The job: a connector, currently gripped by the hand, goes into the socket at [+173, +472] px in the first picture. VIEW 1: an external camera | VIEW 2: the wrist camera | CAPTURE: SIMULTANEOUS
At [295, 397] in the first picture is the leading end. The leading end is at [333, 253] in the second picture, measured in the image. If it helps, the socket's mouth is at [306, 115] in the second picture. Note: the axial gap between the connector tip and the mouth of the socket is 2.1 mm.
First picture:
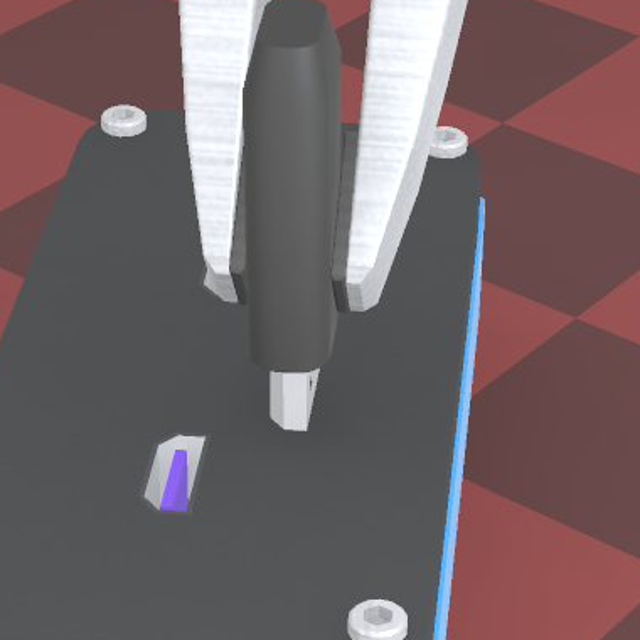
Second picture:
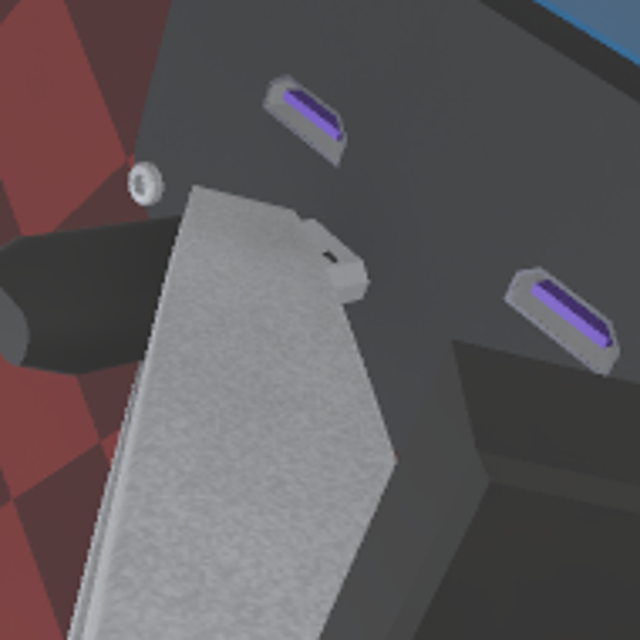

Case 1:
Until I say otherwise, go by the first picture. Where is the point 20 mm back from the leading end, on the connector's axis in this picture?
[293, 253]

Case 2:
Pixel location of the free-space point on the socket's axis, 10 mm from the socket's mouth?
[171, 400]

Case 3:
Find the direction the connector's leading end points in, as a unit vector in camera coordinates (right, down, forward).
[-0.03, 0.82, 0.58]

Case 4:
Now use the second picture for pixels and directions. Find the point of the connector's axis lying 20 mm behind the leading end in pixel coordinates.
[213, 275]

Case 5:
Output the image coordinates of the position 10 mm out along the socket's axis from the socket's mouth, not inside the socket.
[248, 120]

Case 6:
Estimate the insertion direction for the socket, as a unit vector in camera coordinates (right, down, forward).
[0.71, -0.17, 0.69]

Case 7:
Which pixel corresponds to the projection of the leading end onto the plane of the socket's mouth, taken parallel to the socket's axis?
[345, 251]

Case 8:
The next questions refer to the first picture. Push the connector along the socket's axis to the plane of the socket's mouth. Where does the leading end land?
[294, 411]

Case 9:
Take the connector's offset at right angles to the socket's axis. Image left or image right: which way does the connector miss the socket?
Image right

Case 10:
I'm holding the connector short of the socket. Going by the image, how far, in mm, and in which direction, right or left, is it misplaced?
14.2 mm, right

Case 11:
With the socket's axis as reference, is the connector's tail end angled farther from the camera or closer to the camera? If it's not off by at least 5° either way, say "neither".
neither

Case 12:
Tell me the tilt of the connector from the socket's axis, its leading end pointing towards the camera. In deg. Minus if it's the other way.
0

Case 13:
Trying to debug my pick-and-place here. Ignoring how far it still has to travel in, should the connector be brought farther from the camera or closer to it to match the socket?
Closer

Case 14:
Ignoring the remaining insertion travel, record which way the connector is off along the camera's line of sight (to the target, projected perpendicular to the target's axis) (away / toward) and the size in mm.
Away, 11.9 mm
